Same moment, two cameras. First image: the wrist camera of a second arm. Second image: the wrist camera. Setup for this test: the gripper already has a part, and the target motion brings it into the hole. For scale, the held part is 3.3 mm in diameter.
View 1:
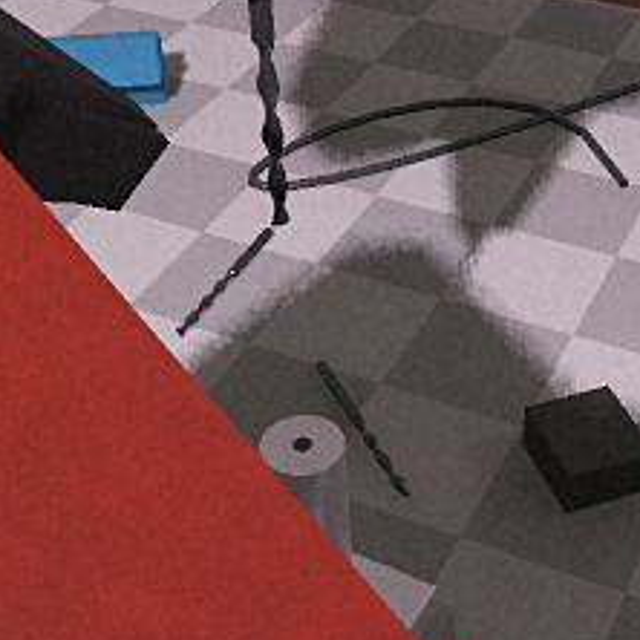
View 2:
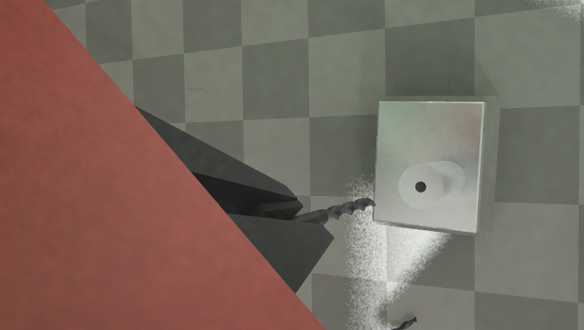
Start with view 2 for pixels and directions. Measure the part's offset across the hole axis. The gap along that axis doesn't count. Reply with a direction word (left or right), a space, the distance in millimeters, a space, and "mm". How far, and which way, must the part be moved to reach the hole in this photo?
right 0.8 mm
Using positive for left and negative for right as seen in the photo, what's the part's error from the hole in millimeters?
+0.8 mm
